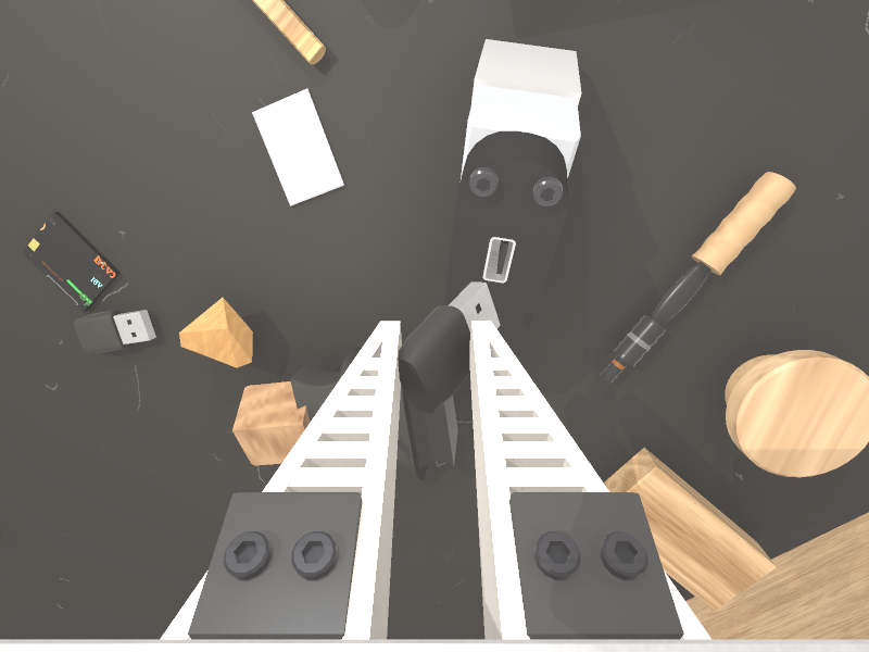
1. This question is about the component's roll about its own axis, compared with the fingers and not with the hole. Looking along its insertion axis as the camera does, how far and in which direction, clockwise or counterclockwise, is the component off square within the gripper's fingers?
It's 24° counterclockwise off square in the fingers.
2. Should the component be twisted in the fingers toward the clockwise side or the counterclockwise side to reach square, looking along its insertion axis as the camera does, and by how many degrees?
the clockwise side, 24 degrees
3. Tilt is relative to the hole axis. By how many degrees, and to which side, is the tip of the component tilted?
24° to the right
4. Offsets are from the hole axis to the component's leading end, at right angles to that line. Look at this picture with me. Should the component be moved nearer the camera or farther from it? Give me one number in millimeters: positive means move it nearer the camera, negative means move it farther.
+2.1 mm
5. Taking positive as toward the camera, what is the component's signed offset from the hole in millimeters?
-2.1 mm
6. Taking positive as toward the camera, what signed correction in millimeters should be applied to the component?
+2.1 mm
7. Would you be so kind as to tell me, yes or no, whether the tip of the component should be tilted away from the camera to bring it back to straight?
No
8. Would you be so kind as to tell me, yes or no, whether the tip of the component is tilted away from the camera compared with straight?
Yes
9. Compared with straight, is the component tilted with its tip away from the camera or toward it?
It's tilted with its tip away from the camera.
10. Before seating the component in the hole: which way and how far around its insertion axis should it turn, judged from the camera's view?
clockwise 29°
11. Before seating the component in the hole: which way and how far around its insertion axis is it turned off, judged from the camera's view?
counterclockwise 29°
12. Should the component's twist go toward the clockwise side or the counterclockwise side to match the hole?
clockwise
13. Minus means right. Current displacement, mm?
1.8 mm
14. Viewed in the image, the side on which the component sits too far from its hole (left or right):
Left
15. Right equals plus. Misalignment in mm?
-1.8 mm
